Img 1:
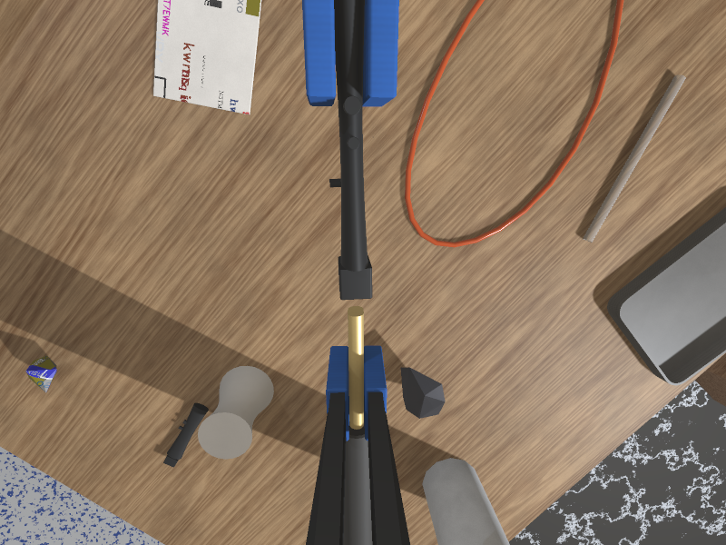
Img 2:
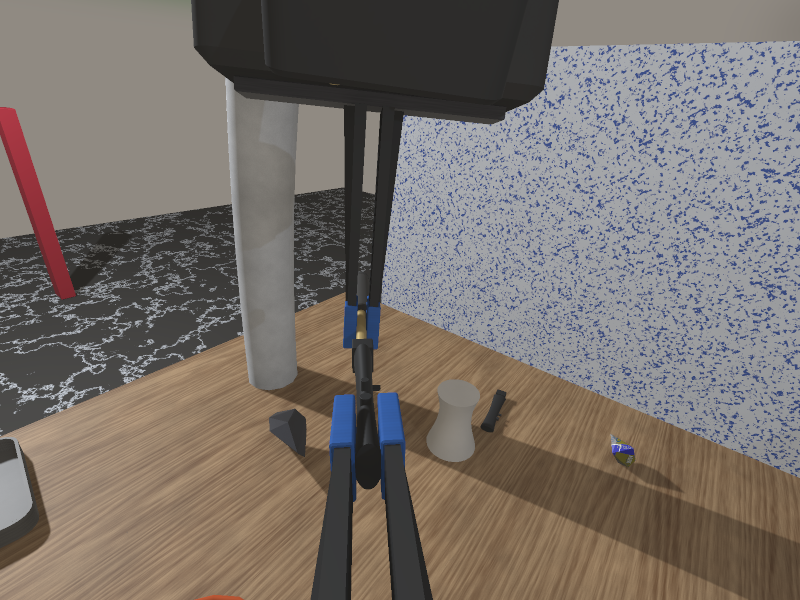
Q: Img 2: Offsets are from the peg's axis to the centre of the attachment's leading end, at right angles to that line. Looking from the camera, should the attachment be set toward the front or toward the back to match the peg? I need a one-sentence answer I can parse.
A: It should be set toward the back.

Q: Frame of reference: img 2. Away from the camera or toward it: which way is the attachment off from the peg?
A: toward

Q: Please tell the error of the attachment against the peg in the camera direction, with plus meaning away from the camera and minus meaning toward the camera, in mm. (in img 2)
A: -4.6 mm
